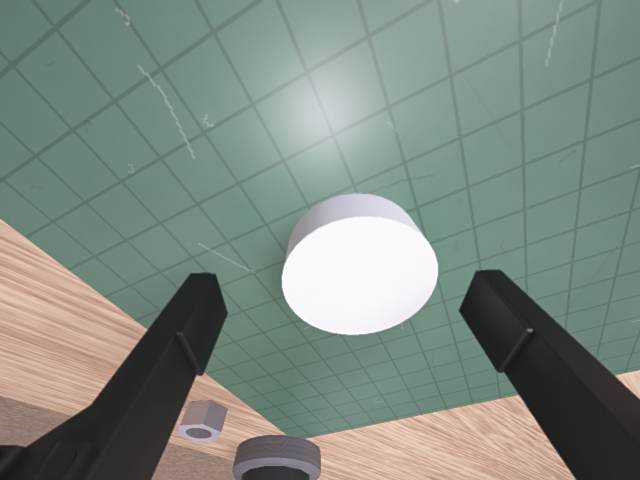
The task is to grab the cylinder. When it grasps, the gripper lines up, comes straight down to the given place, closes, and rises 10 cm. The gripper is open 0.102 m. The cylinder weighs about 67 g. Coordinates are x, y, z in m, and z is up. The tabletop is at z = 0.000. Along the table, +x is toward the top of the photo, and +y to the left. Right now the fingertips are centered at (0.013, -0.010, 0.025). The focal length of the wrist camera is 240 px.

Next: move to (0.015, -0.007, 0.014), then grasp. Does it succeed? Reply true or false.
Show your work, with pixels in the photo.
Open fingertips: (223, 272) and (446, 270)
Their height above the table: 0.014 m
Way in: clear.
The fingers overlap it by 0.009 m from their tips.
Width at the pads: 0.064 m
Once gripped, the pads press on it head-on.
Weight: about 67 g
Center of mass: (355, 268), 0.001 m horizontally from the middle of where it's gripped
The pads can hold that.
Answer: true

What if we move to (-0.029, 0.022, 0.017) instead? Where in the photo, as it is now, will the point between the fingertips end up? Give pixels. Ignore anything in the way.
(278, 338)

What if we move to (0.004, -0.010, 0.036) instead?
(345, 328)

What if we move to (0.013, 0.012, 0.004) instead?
(295, 262)

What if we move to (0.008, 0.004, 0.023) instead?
(311, 298)

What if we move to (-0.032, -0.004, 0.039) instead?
(329, 383)

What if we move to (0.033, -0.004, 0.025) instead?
(329, 254)

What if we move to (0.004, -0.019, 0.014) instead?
(359, 289)
